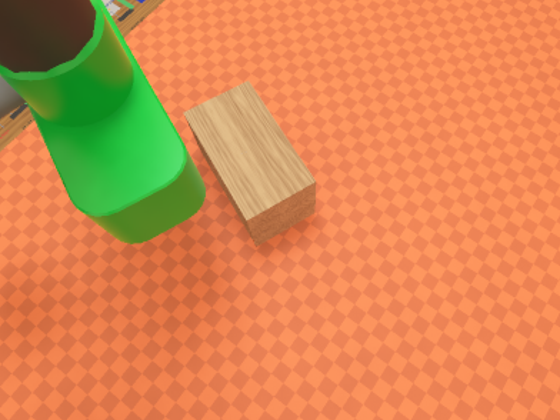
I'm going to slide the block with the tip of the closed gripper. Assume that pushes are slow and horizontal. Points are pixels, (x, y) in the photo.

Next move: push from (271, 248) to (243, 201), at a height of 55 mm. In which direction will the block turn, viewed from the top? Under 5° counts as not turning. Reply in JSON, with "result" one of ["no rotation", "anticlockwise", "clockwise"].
{"result": "clockwise"}
